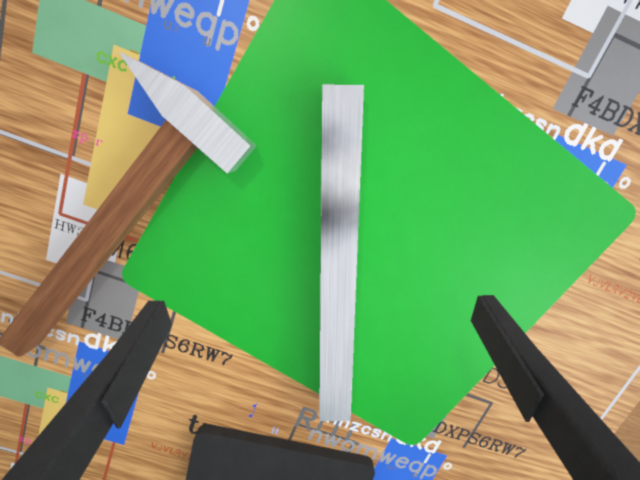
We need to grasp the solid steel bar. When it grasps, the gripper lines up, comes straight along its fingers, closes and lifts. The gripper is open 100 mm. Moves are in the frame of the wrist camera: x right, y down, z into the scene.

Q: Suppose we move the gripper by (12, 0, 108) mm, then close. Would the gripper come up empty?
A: No.

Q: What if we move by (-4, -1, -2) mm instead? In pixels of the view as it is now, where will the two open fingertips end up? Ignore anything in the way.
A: (154, 311) and (464, 306)
